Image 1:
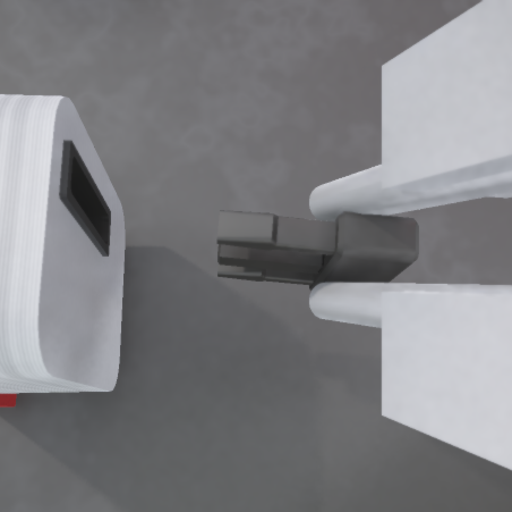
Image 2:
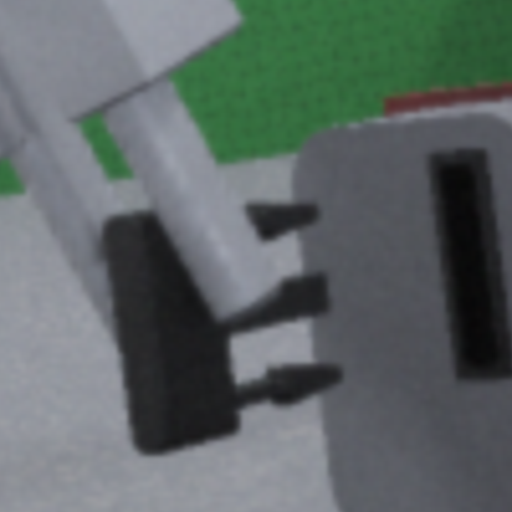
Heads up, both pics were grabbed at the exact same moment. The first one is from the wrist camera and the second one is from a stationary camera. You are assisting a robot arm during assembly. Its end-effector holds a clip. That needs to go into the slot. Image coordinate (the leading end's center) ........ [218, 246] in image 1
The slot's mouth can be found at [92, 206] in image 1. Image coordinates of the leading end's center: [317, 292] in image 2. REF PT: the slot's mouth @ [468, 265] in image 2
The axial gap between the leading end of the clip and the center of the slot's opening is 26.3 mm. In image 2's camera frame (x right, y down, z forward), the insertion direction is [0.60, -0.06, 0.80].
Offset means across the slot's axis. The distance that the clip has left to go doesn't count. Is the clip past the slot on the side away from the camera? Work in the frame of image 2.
Yes
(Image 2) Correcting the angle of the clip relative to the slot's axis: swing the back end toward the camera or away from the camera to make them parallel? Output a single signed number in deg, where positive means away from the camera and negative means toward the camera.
-5
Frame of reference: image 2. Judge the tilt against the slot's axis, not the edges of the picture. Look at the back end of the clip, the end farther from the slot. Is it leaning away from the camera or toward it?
Away
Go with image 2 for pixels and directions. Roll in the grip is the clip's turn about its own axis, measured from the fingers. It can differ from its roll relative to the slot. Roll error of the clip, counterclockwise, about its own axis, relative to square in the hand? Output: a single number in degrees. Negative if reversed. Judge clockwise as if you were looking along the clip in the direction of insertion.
-14
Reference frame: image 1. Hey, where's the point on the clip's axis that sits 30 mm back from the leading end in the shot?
[359, 260]
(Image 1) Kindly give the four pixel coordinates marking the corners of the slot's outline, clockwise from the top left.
[73, 153], [109, 217], [107, 246], [70, 191]
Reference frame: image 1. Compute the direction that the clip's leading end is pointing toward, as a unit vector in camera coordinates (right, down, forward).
[-0.99, -0.09, -0.08]
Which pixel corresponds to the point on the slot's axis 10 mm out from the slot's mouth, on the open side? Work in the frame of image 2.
[428, 275]
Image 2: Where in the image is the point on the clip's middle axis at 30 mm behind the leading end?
[169, 327]
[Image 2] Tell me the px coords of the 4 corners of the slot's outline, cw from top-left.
[437, 164], [473, 161], [500, 367], [463, 368]
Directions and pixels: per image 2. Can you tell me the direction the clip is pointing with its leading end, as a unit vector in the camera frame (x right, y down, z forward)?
[0.67, -0.08, 0.74]
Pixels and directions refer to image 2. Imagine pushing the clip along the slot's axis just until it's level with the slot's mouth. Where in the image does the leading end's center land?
[425, 266]
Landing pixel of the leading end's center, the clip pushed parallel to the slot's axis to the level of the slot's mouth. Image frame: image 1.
[89, 246]
